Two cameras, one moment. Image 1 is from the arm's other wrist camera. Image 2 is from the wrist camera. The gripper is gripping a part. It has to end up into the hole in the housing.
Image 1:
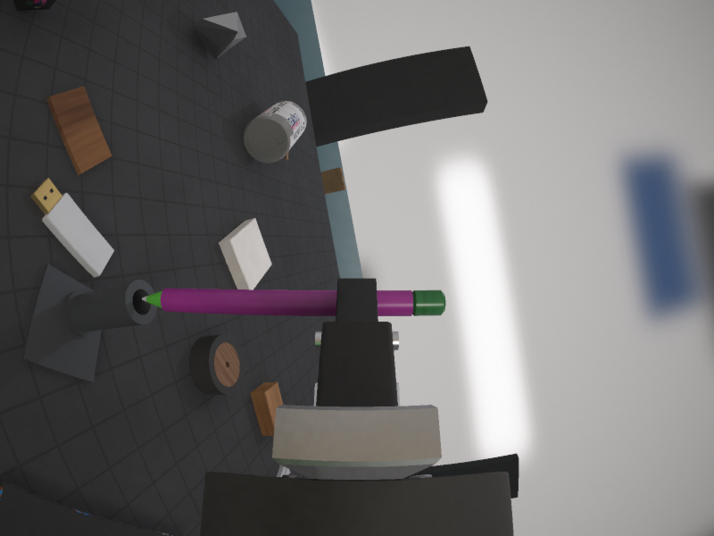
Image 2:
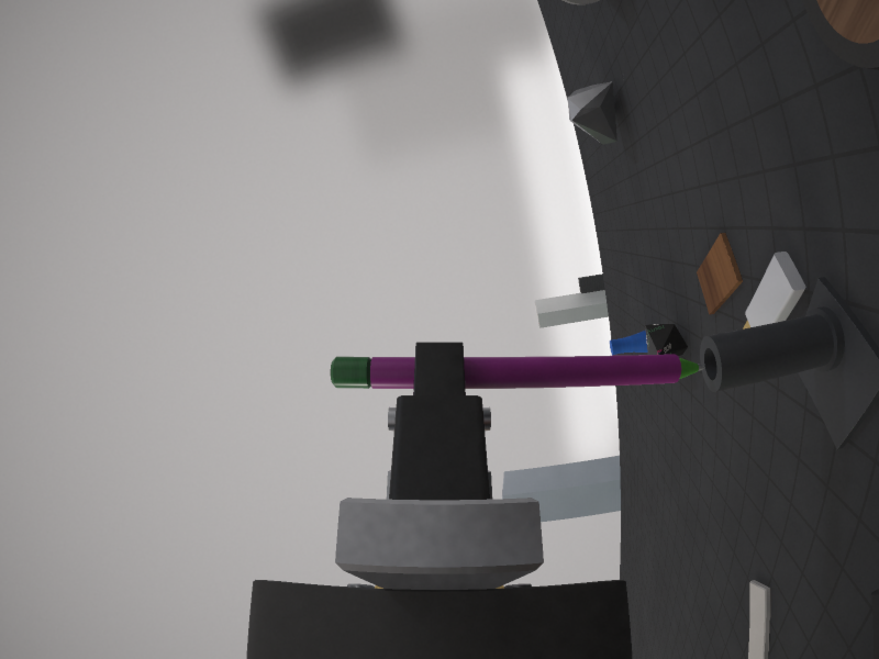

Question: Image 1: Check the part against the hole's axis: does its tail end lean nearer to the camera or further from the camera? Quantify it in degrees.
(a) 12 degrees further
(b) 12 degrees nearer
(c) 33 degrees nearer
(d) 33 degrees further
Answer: a

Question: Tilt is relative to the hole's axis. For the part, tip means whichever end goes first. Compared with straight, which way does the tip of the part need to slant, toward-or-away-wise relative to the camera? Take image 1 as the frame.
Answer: Away from the camera

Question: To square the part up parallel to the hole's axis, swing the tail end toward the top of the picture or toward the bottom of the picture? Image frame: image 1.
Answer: Up

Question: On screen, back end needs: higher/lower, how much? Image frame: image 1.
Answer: Higher, 10°

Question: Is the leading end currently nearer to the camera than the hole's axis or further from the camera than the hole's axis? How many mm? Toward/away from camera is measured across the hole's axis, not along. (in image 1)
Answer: Nearer, 1.1 mm

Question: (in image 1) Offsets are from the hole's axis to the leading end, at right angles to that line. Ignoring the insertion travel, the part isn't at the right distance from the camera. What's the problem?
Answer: It's too close to the camera.
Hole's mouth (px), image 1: (141, 302)
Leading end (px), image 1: (142, 298)
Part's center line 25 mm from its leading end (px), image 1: (198, 300)
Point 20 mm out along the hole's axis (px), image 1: (177, 295)
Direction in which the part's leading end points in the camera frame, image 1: [-1.00, 0.00, 0.00]
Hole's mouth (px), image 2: (710, 364)
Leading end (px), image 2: (703, 367)
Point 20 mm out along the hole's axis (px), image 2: (651, 375)
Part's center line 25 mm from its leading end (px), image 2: (634, 370)
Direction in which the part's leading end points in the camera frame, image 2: [1.00, 0.00, 0.00]
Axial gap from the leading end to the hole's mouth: 1.9 mm
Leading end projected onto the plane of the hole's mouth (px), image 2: (709, 366)
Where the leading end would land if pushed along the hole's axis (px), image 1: (139, 299)
